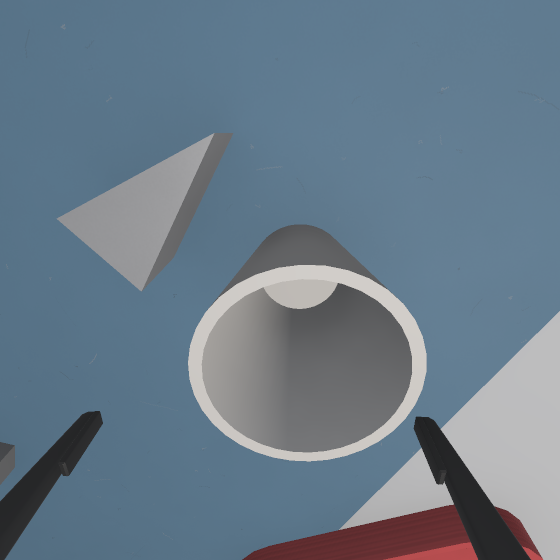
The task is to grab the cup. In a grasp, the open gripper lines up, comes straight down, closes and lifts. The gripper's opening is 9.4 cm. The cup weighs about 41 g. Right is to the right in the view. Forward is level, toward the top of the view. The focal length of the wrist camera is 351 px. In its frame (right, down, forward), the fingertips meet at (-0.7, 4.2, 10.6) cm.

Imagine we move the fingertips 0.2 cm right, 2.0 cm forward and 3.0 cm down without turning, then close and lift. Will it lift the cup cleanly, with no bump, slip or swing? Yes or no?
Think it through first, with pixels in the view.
Open fingertips: (138, 312) and (399, 314)
Their height above the table: 3.8 cm
Way in: clear.
The fingers overlap it by 3.8 cm from their tips.
Width at the pads: 5.5 cm
Once gripped, the pads press on it head-on.
Weight: about 41 g
Center of mass: (301, 306), 0.3 cm horizontally from the middle of where it's gripped
The pads can hold that.
Answer: Yes
